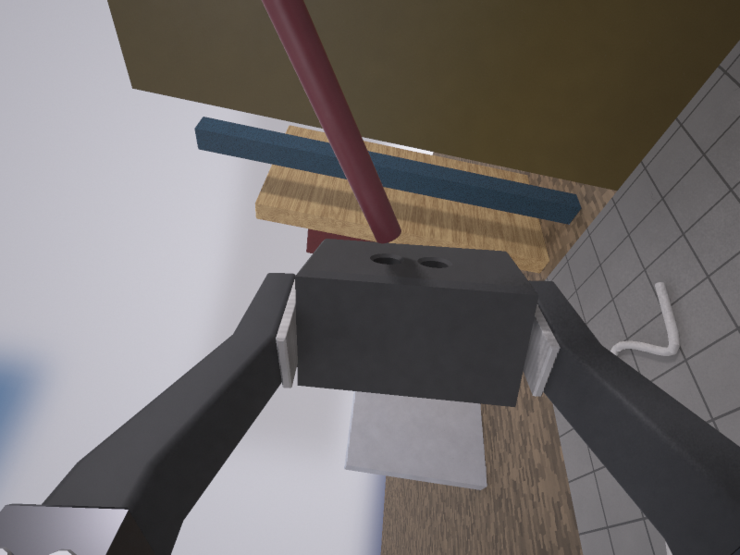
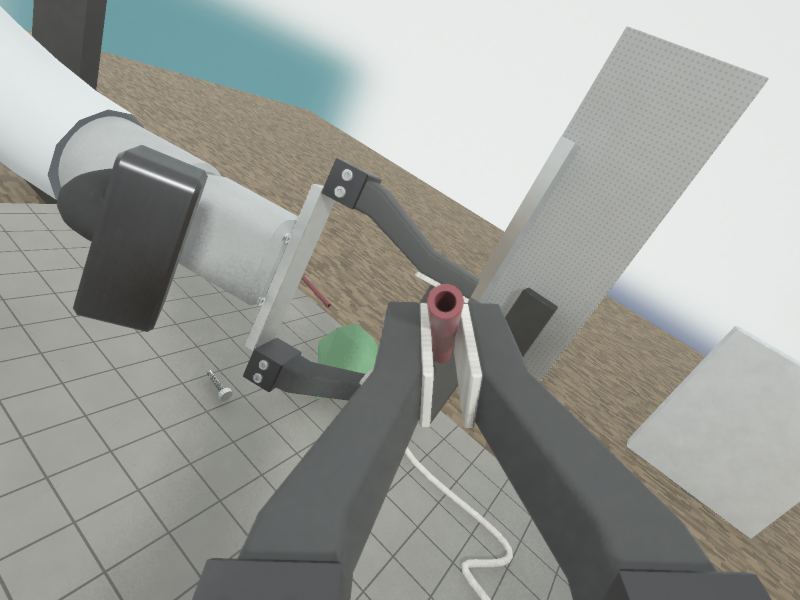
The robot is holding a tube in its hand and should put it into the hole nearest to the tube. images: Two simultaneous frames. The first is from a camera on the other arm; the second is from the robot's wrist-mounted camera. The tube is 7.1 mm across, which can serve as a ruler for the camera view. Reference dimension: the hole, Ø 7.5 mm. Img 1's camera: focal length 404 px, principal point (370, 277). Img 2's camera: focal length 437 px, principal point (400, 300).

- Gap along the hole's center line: 6.5 mm
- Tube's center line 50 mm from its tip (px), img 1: (295, 29)
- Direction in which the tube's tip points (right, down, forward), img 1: [0.38, 0.74, 0.56]
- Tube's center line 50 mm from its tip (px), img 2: (442, 340)
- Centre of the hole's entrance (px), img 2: (441, 349)
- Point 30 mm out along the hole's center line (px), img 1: (394, 140)
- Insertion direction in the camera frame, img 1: [-0.04, 0.93, 0.36]
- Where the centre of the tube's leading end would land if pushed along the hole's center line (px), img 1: (387, 258)
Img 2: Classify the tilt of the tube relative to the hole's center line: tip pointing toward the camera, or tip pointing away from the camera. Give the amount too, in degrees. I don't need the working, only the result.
Away, 30°
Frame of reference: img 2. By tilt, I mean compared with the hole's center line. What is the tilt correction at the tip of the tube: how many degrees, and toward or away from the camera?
30° toward the camera
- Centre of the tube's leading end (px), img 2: (441, 355)
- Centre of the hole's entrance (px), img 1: (387, 258)
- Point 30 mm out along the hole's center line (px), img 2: (445, 380)
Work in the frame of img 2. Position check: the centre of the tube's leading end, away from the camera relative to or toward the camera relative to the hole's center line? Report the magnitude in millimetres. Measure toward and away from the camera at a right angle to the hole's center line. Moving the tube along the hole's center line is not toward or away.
Away, 0.1 mm
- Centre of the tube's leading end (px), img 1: (388, 235)
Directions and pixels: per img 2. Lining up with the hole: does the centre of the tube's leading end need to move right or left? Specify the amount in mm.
0.0 mm
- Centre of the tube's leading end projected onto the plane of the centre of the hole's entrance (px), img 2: (441, 349)
